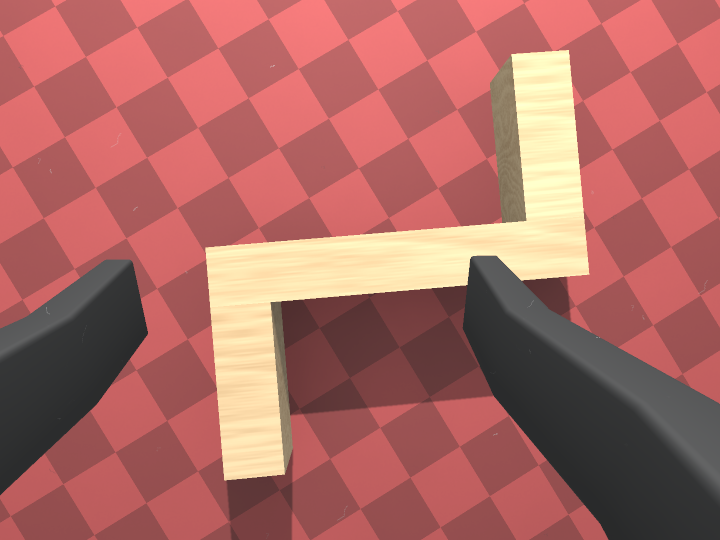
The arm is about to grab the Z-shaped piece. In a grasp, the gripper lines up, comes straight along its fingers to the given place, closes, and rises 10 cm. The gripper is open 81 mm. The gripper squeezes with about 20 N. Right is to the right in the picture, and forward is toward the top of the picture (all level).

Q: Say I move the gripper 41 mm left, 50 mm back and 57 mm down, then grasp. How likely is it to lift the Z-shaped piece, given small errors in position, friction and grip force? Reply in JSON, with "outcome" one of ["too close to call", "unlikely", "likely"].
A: {"outcome": "likely"}

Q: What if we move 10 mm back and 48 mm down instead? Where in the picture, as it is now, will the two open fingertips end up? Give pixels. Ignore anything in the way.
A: (201, 319) and (431, 316)

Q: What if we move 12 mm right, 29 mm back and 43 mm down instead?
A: (232, 377) and (469, 373)
